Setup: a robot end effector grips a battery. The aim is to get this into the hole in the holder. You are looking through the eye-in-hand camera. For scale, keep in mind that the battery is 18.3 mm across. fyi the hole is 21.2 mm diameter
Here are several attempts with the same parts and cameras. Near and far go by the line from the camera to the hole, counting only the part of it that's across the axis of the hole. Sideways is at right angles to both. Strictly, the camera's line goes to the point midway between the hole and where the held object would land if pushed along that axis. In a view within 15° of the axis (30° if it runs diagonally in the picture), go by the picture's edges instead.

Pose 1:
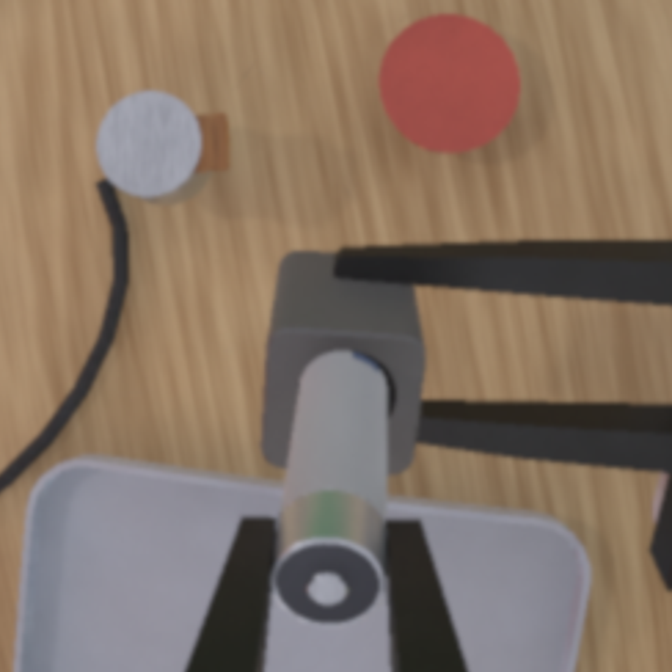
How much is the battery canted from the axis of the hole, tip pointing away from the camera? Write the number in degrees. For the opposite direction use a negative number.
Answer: -1
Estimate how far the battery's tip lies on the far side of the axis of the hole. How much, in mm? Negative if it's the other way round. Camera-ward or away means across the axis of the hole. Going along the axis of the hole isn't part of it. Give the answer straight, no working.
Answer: -2.4
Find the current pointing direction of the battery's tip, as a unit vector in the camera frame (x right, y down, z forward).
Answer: [0.08, -0.38, 0.92]
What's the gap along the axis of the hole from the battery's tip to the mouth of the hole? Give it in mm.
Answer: 1.4 mm

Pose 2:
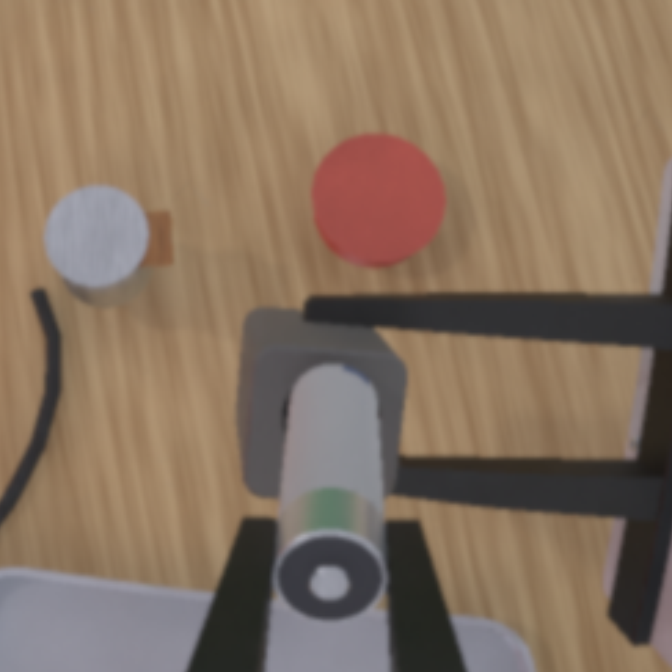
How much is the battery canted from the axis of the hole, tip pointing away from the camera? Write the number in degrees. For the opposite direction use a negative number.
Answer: -7
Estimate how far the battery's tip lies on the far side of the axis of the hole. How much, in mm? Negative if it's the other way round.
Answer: -3.2
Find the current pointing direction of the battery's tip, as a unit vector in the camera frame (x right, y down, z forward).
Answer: [0.04, -0.31, 0.95]
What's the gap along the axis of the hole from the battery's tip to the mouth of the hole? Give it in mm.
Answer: 2.1 mm

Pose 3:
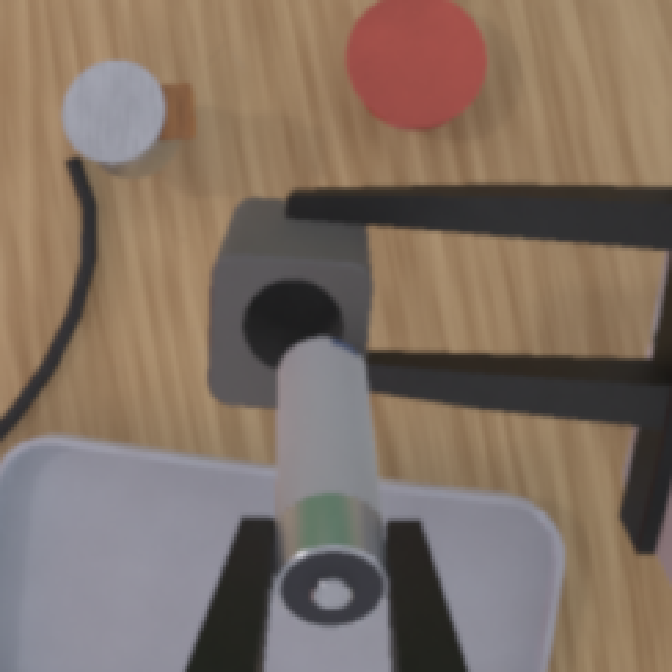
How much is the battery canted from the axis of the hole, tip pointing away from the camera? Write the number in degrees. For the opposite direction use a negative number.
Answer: -8
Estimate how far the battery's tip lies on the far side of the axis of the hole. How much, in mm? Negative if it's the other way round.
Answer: +8.8
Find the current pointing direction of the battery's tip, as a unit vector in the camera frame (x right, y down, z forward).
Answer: [0.00, -0.44, 0.90]
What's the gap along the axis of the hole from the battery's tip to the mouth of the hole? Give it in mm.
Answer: 3.6 mm

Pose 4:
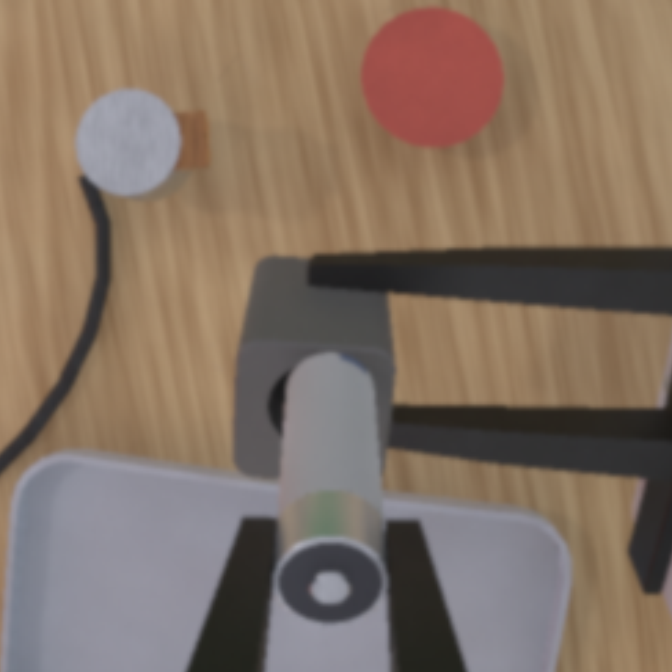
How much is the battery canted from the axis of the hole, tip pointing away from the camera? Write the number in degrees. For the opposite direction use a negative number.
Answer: +1
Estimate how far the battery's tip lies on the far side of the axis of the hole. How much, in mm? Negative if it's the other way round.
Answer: -4.3
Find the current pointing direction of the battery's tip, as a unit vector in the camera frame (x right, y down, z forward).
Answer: [0.03, -0.37, 0.93]
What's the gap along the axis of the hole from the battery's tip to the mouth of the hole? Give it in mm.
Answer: 0.3 mm

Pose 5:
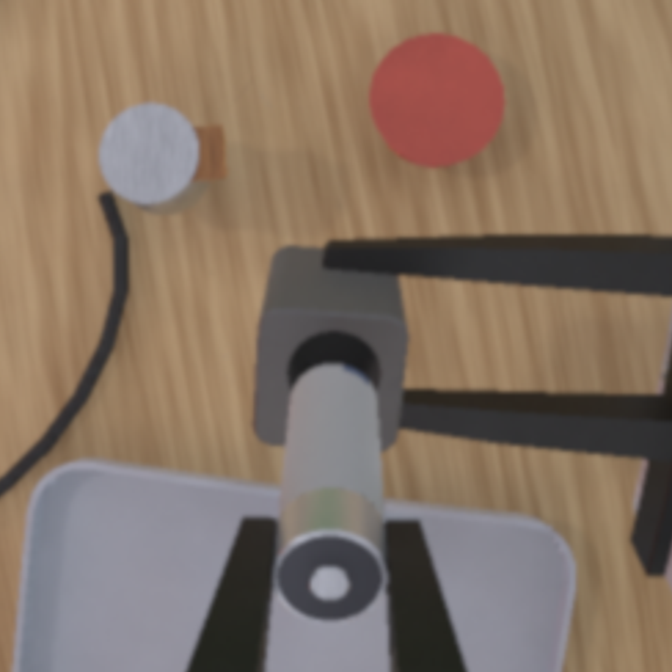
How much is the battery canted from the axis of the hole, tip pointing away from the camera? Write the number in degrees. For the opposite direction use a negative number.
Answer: 0
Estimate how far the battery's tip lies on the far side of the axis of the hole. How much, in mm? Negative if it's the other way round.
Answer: 0.0
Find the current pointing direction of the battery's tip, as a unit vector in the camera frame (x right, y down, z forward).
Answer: [0.04, -0.31, 0.95]
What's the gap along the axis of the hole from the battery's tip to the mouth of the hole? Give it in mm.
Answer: 15.0 mm

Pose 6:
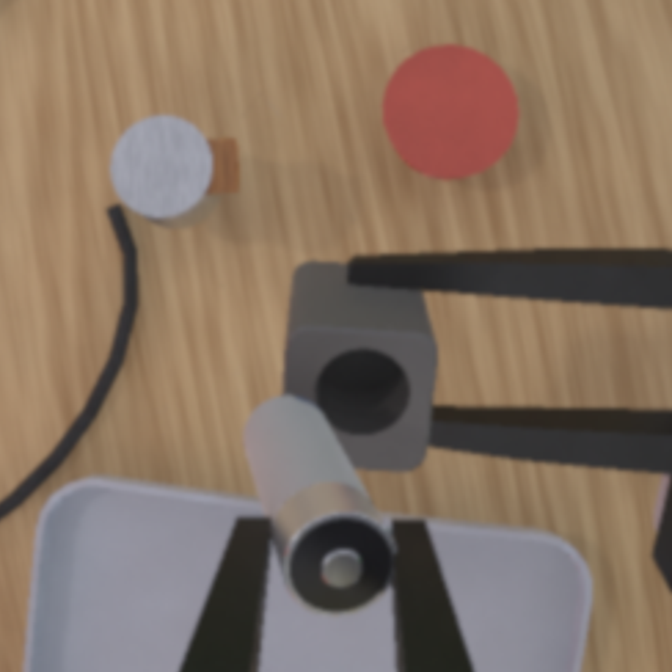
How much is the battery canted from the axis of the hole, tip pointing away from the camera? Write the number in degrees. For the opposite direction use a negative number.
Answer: +8
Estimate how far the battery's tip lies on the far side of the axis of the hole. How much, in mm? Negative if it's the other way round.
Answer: +5.5
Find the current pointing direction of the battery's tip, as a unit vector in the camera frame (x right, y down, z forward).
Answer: [-0.14, -0.17, 0.98]
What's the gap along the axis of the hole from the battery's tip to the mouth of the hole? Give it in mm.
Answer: 10.6 mm

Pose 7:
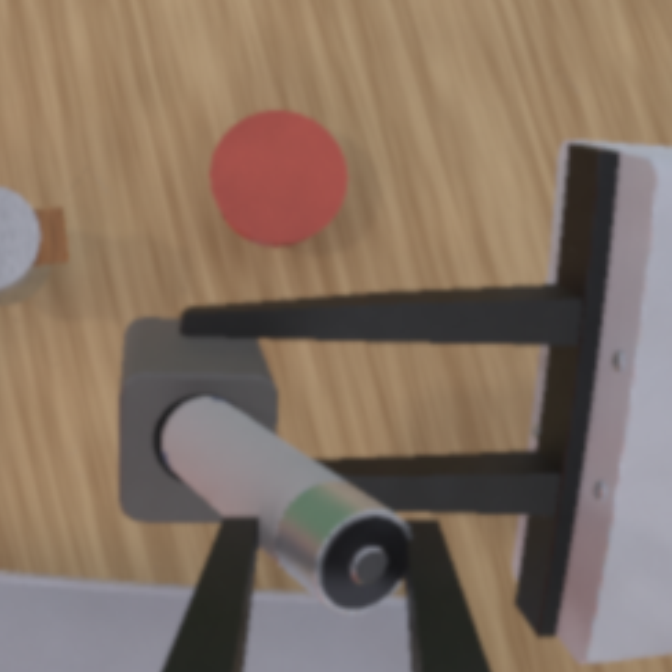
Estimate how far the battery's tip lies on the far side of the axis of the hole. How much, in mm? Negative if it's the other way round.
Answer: -1.9
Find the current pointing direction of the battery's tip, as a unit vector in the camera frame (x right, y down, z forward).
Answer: [-0.47, -0.17, 0.87]
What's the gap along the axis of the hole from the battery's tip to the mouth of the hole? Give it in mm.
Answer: 3.3 mm

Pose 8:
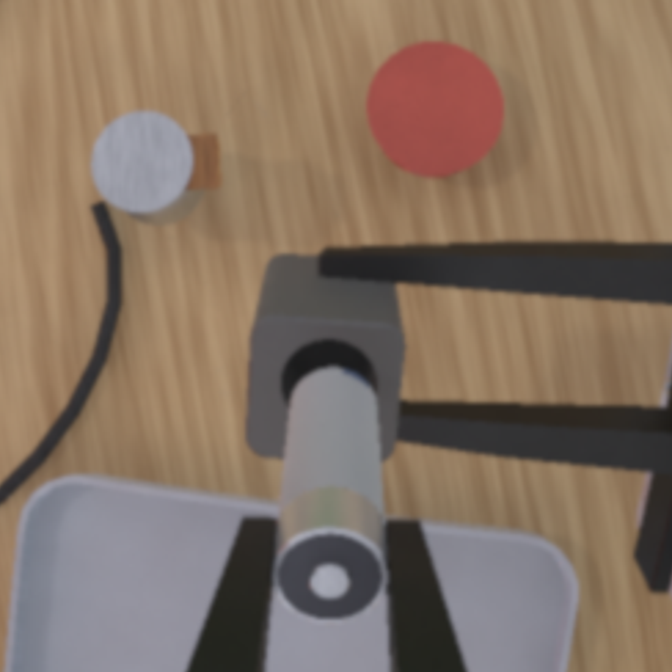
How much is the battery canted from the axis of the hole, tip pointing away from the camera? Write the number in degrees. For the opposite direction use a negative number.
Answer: 0
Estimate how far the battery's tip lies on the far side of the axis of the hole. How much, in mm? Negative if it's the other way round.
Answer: +1.9
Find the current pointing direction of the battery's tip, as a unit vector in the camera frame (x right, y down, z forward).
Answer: [0.04, -0.30, 0.95]
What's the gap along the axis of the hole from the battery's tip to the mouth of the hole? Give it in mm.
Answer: 7.8 mm
